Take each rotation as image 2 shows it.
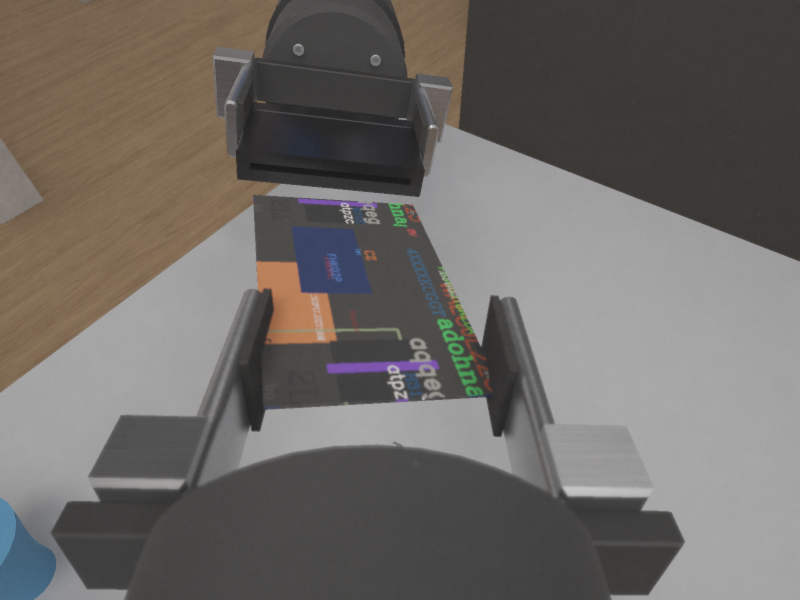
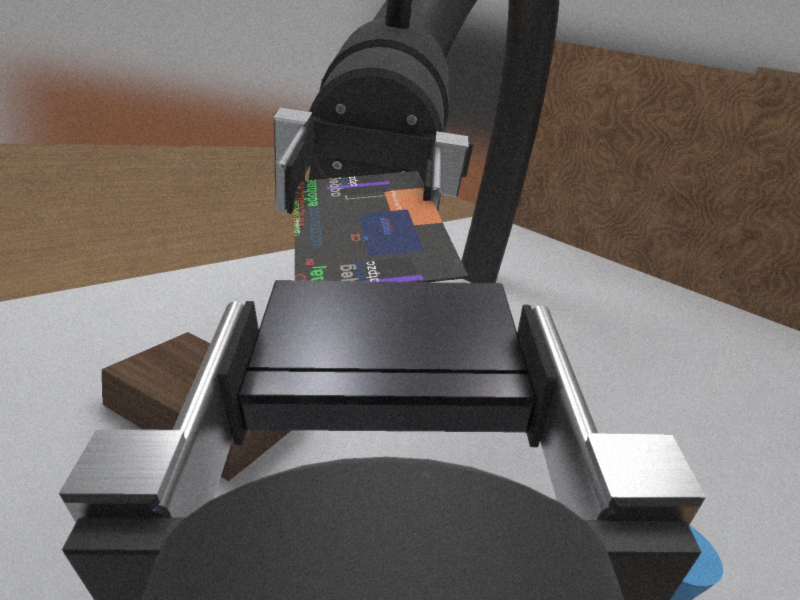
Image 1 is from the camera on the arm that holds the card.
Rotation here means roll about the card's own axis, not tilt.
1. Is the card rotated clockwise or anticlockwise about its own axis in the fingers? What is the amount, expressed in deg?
9.0° anticlockwise
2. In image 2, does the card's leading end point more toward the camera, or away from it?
Toward
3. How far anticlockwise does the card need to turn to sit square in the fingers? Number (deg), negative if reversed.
-9.0
